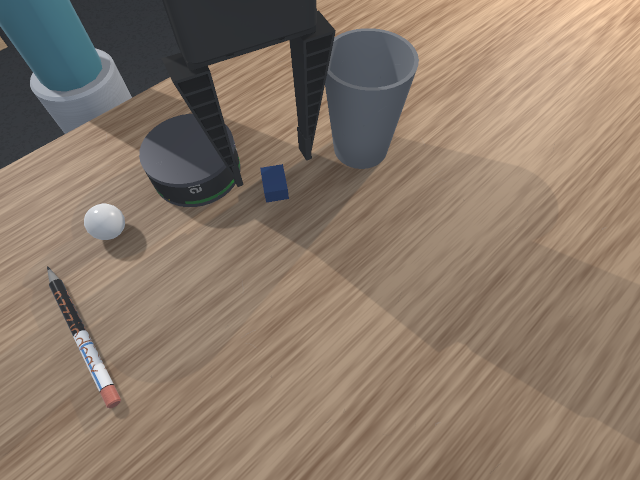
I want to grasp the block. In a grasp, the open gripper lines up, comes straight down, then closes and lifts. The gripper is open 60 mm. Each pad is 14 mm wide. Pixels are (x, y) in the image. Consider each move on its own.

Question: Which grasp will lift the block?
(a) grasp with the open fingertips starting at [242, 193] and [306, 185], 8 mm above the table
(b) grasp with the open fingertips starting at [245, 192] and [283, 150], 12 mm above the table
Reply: (a)

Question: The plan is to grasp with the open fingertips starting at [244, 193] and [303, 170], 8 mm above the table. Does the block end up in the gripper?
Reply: Yes

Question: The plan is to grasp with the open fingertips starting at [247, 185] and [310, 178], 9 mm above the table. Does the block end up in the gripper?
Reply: Yes.

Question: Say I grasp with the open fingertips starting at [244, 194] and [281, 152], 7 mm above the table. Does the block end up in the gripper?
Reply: No

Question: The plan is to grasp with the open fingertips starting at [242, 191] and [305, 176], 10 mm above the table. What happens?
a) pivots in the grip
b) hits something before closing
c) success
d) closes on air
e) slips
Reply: c

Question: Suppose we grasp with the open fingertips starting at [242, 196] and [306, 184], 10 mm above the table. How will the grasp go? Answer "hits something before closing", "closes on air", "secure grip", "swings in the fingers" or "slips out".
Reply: secure grip

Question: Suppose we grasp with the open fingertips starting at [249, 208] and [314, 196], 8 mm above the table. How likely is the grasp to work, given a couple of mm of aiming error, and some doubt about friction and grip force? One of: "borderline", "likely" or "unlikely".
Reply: borderline

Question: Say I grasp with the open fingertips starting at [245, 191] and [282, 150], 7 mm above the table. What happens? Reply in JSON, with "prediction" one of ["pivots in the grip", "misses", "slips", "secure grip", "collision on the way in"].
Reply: {"prediction": "slips"}

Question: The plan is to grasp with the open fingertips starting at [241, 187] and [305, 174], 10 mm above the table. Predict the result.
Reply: It's held firmly, and lifts cleanly.
